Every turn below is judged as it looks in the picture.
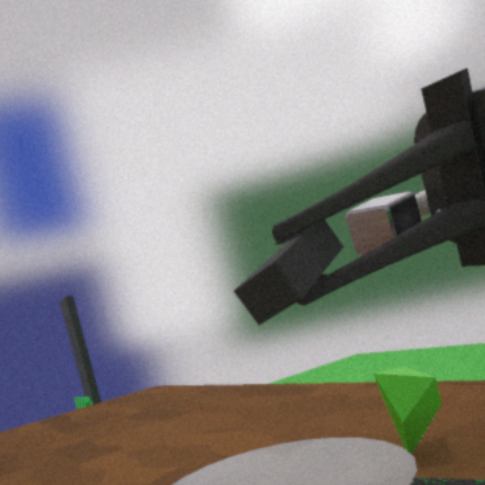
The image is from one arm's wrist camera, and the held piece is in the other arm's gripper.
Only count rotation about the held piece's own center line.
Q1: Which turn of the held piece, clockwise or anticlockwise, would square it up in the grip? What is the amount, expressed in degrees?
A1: clockwise, 17°
